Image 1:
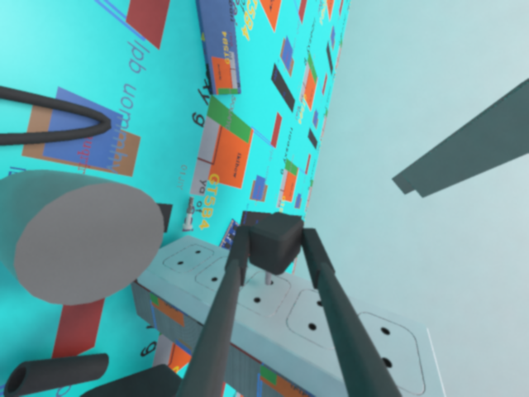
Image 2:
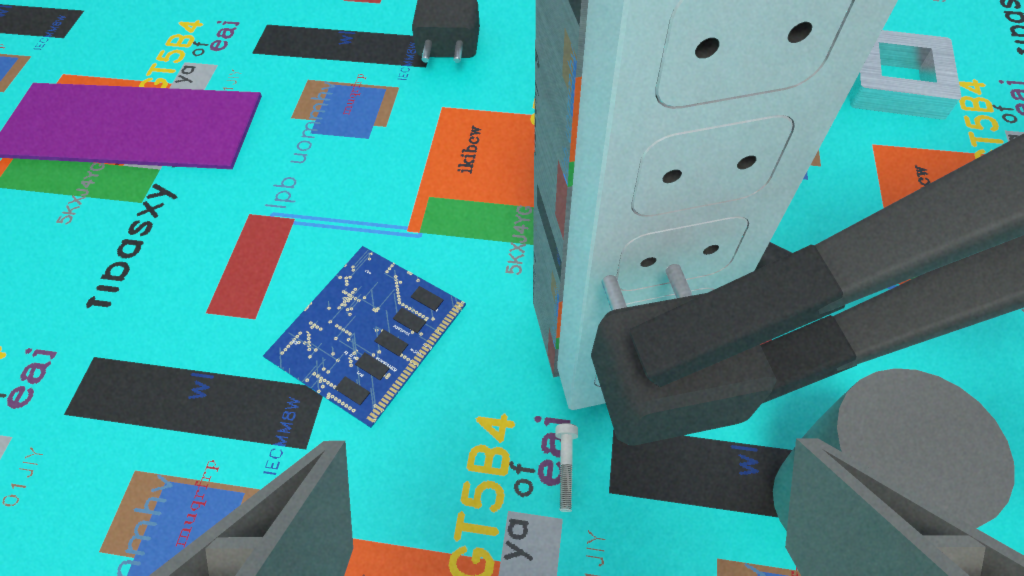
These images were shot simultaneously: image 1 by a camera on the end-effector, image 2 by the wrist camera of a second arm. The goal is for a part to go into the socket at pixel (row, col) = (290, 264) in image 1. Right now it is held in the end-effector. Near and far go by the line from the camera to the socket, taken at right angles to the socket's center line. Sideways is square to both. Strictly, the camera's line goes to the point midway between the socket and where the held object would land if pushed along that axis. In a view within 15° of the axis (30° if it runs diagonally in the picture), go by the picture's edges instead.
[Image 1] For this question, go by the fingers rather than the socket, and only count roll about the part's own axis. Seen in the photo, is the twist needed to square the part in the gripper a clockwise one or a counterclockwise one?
It's a counterclockwise twist.

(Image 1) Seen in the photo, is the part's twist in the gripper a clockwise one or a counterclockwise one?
It's a clockwise twist.

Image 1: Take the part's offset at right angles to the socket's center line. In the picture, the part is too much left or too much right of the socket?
Too much right

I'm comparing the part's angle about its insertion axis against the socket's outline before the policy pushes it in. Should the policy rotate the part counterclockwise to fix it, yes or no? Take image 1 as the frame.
Yes.

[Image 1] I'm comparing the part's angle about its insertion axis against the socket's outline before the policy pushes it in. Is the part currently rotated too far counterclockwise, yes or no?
No.

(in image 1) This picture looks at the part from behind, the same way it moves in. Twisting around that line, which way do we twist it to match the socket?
Counterclockwise.

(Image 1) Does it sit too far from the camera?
Yes.

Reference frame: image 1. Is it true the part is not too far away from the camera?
No
